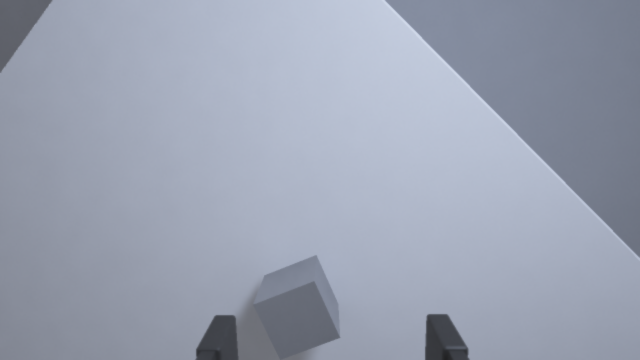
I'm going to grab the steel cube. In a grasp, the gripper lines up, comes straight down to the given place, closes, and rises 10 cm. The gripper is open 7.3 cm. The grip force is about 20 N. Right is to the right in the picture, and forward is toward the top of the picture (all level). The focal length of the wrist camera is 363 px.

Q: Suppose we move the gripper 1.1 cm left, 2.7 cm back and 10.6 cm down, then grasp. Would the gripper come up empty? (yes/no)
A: yes

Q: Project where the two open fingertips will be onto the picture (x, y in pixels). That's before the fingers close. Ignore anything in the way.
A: [260, 279] and [366, 279]

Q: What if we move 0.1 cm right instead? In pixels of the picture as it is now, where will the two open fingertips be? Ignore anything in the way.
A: [241, 338] and [428, 337]

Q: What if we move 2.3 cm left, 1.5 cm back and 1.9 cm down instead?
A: [197, 342] and [359, 342]

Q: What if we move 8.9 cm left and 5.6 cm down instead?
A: [100, 273] and [232, 272]

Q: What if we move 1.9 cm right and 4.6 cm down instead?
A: [296, 284] and [439, 283]
